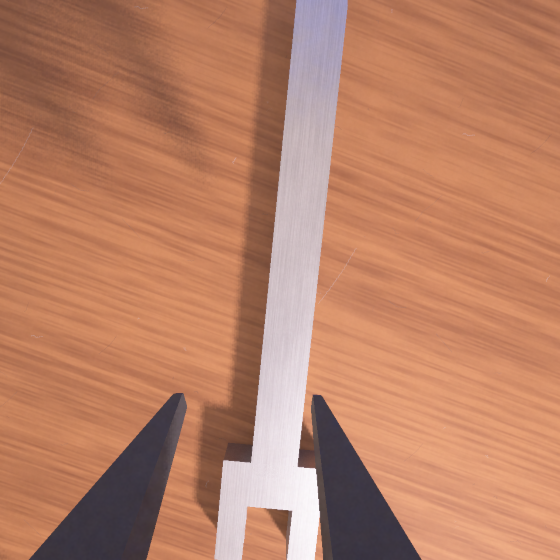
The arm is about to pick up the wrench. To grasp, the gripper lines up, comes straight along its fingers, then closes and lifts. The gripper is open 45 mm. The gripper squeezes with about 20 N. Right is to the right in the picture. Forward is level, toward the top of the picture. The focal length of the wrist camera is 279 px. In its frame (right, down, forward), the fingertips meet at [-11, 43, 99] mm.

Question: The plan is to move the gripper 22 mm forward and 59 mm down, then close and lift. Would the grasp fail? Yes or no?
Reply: Yes

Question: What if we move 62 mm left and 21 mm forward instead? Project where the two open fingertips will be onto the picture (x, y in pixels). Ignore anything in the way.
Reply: [7, 342] and [136, 343]

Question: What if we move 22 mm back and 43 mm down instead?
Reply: [214, 398] and [301, 399]

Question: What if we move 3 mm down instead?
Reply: [188, 394] and [310, 396]

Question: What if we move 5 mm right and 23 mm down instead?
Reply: [213, 373] and [316, 374]

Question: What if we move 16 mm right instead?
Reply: [231, 399] and [357, 400]

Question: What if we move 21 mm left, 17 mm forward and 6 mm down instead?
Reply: [133, 348] and [254, 349]

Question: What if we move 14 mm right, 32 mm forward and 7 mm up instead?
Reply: [219, 315] and [358, 317]
